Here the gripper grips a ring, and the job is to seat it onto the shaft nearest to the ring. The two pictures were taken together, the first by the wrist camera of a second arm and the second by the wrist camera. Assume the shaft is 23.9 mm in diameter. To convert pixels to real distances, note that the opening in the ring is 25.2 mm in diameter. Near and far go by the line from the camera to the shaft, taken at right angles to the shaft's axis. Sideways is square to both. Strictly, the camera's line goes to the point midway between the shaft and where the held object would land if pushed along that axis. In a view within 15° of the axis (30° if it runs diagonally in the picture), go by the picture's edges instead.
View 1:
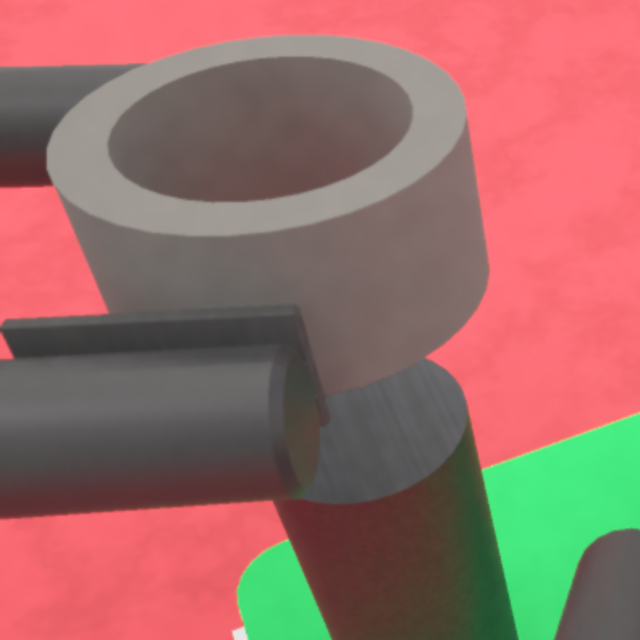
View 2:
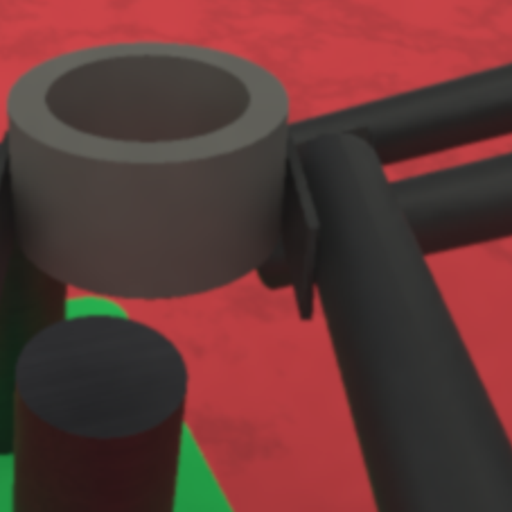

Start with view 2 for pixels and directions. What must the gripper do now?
Swing the ring's top 4° to the right, pivoting on its bottom. Shift the ring 4.5 mm to the left and 0.8 mm toward the viewer. Then push it straight on.
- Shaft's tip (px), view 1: x=361, y=422
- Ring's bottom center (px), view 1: x=309, y=284
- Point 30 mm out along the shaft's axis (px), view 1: x=295, y=213
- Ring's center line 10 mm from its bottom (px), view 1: x=285, y=197
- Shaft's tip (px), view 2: x=102, y=371
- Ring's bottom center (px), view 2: x=147, y=217
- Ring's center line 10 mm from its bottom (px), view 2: x=147, y=149
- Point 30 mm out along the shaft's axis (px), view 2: x=114, y=183
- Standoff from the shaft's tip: 24.7 mm
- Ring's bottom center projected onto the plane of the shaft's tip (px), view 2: x=135, y=369
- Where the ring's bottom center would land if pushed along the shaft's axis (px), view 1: x=363, y=451
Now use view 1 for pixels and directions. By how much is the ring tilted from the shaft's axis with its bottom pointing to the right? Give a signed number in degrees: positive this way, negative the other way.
-2
